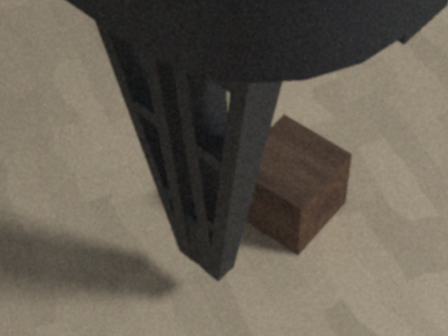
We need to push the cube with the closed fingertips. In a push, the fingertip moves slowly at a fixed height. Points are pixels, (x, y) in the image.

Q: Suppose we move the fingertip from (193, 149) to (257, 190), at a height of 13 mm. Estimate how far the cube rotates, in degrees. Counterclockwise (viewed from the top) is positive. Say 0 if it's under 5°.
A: 33
